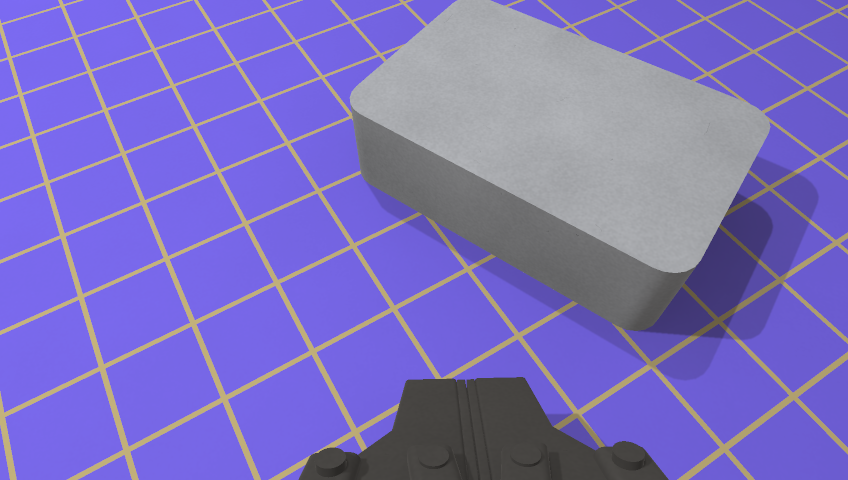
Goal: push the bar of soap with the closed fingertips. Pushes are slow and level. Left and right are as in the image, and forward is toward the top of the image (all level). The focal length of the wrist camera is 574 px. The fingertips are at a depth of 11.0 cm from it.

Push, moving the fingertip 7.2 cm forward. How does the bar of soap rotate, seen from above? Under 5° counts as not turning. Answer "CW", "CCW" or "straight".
CW
